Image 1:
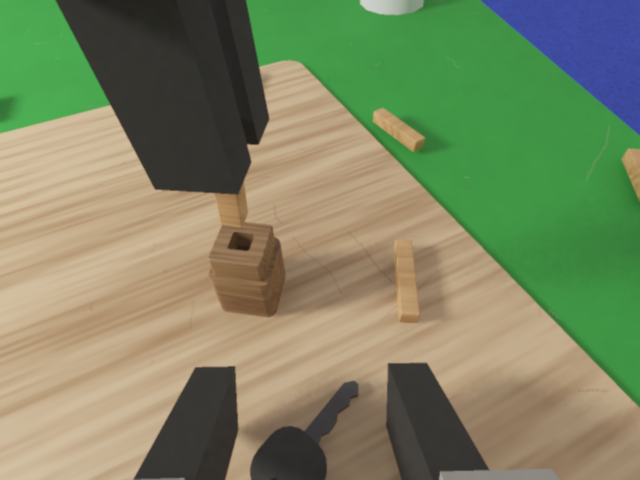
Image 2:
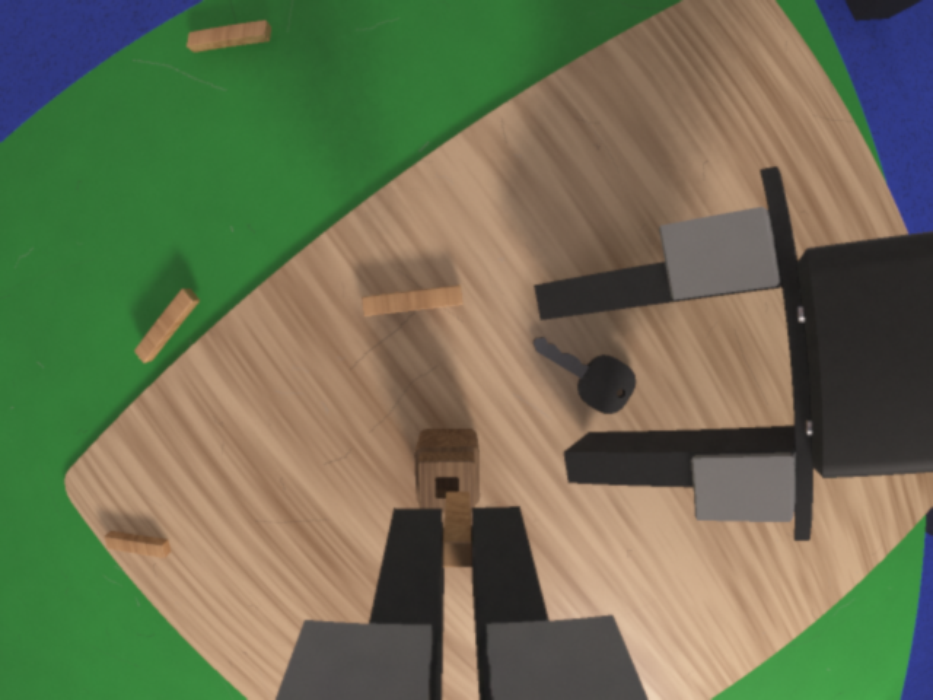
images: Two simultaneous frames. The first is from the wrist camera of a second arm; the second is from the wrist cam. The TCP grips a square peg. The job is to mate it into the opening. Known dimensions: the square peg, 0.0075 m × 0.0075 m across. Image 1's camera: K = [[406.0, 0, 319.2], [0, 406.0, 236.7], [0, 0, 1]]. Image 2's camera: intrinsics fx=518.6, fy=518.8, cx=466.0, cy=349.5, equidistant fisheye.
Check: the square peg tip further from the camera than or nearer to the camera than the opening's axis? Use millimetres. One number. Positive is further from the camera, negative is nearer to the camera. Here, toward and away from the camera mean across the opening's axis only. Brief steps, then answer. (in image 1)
Image 1: tip at [234, 218], opening at [241, 241]
Image 2: tip at [458, 502], opening at [447, 488]
Let g be the gap along the axis, d the offset away from image 1's camera, and s the offset to the right in image 1
s ≈ 0.0 mm
In image 1 it looks 7.8 mm out along the axis: 0.66 g + 0.75 d = 7.8
In image 2 it looks 3.8 mm across the axis (right is positive): -0.85 d - 0.52 s = 3.8
Solving: g = 16.9 mm, d = -4.5 mm
Final answer: -4.5

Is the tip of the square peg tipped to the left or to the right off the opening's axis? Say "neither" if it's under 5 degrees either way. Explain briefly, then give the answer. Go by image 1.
Tip at [234, 218]
10 mm back along its center line: [231, 197]
If it were straight, that would be at [229, 197]
The difference has a component of 2.0 px to the right
At about 3.21 px/mm, that's 2.0 / 3.21 = 0.6 mm
Its rear end leans asin(0.6 / 10) = 3° that way, so its tip points to the left
Final answer: neither
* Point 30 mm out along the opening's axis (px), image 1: [224, 181]
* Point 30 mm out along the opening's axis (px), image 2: [445, 526]
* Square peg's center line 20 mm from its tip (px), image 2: [457, 526]
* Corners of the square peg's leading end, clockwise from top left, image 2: [446, 491], [469, 491], [469, 512], [446, 512]
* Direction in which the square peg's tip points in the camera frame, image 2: [-0.01, -0.07, 1.00]
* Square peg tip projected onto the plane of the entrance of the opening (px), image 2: [458, 482]
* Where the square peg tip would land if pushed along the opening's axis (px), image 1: [243, 250]

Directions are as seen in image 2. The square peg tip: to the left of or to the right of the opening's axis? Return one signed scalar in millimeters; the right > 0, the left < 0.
3.8

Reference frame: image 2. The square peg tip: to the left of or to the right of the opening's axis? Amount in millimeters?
3.8 mm right
